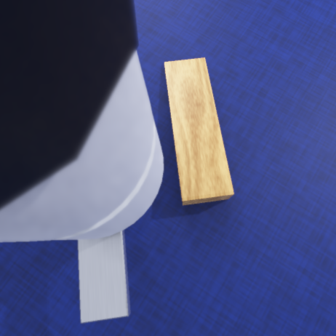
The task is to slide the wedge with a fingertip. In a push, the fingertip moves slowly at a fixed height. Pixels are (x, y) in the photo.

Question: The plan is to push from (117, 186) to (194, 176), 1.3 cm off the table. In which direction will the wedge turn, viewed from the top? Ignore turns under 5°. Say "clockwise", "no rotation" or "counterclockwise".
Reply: counterclockwise
